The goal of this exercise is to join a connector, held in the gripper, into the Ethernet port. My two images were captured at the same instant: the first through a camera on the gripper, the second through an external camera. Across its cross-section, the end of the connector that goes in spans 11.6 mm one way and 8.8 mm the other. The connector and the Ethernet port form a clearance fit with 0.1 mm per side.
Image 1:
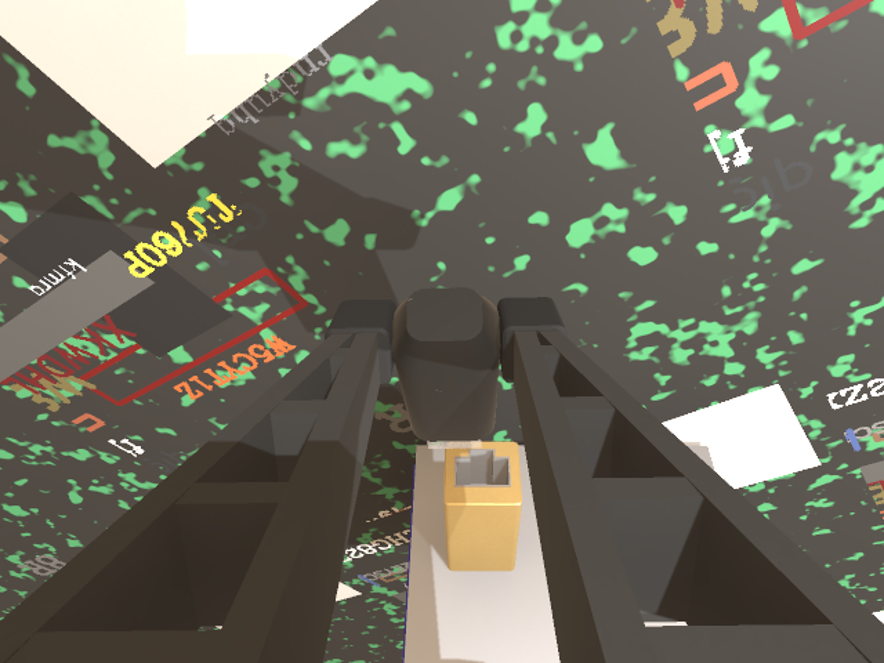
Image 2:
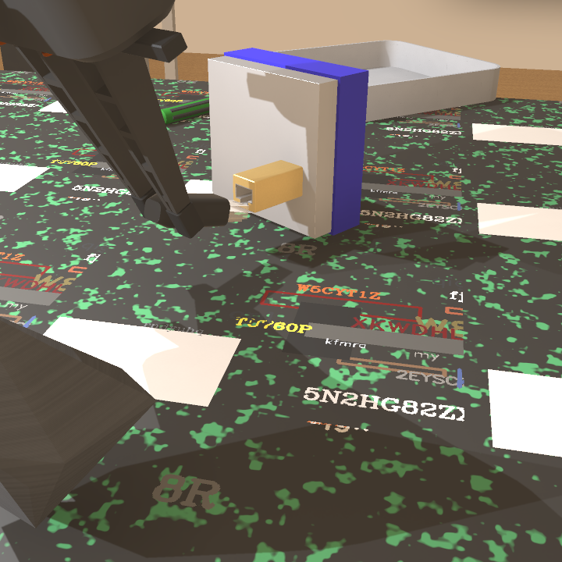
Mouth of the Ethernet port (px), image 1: [482, 471]
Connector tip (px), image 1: [454, 434]
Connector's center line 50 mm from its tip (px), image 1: [445, 328]
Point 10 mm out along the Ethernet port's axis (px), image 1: [482, 446]
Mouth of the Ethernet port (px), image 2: [243, 193]
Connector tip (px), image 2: [240, 209]
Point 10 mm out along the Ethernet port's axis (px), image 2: [228, 198]
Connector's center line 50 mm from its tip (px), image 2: [160, 210]
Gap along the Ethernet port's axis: 7.9 mm
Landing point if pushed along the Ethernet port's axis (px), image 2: [252, 205]
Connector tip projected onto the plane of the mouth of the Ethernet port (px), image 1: [455, 454]

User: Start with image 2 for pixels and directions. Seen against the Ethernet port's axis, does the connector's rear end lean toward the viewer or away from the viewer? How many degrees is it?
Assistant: Toward, 8°

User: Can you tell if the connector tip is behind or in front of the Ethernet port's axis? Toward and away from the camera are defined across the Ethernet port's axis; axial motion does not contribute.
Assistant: In front

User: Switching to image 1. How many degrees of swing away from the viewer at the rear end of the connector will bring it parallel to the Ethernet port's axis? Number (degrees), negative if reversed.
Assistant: 15

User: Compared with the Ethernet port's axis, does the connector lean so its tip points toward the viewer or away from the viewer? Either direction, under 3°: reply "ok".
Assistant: Away
